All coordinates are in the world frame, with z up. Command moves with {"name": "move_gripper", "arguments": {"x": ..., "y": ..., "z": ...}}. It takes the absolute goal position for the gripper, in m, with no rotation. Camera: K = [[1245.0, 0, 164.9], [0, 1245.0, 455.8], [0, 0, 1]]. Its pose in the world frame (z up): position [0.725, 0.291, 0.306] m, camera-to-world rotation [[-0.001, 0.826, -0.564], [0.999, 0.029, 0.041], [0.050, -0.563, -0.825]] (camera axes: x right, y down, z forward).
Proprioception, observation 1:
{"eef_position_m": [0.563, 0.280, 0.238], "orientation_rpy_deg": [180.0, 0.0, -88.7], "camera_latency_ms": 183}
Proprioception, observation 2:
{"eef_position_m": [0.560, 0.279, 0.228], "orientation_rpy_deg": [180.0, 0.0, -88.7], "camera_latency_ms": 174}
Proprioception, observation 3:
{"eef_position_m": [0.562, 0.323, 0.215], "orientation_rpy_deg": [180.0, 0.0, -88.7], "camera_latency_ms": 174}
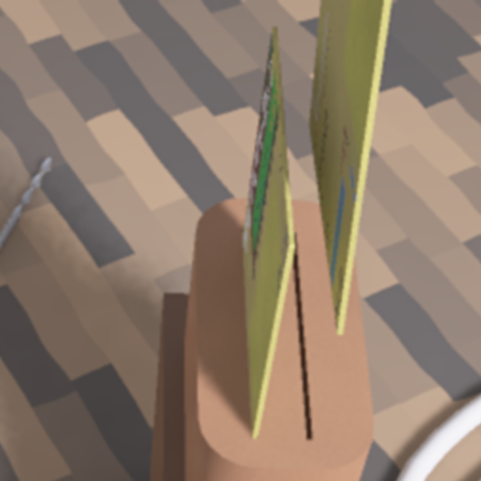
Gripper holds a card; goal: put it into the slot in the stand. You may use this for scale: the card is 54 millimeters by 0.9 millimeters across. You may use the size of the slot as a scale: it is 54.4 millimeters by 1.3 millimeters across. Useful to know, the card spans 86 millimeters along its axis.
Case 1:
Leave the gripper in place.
{"name": "move_gripper", "arguments": {"x": 0.562, "y": 0.323, "z": 0.215}}

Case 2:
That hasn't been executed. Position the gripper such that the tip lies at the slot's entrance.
{"name": "move_gripper", "arguments": {"x": 0.562, "y": 0.323, "z": 0.185}}

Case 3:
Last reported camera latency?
174 ms
